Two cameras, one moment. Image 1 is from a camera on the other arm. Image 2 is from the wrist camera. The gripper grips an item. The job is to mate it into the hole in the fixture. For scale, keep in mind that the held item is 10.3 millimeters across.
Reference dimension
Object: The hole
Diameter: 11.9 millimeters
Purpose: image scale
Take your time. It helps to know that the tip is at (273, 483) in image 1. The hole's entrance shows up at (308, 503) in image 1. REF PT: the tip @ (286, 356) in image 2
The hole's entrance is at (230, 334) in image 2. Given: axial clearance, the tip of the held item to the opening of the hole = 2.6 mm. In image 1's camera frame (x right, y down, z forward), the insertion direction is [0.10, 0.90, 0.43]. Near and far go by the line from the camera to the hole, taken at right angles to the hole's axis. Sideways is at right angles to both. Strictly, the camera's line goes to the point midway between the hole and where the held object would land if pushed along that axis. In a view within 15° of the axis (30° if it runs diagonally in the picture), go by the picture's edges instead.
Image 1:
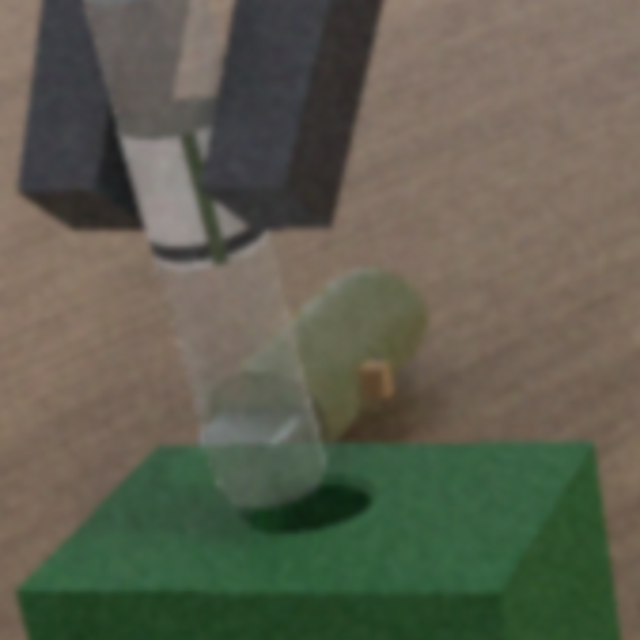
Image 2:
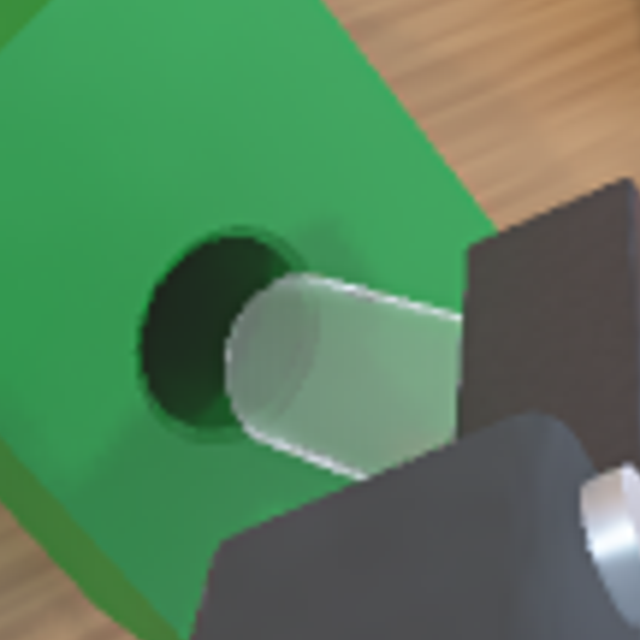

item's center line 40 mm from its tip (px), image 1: (169, 85)
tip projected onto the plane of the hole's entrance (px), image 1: (278, 508)

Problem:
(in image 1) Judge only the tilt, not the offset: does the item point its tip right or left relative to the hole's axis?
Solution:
right

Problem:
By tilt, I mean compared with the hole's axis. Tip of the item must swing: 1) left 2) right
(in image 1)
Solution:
1
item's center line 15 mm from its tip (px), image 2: (432, 405)
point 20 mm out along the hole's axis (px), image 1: (271, 308)
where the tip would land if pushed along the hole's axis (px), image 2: (265, 347)

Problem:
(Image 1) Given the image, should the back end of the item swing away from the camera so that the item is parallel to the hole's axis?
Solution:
yes
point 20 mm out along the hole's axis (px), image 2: (402, 412)

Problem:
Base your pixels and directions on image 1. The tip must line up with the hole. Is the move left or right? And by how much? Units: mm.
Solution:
right, 2.8 mm

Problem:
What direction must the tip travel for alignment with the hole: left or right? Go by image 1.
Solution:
right
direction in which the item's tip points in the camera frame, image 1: [0.14, 0.87, 0.48]

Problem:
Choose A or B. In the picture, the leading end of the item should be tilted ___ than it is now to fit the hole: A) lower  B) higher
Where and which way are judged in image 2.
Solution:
B
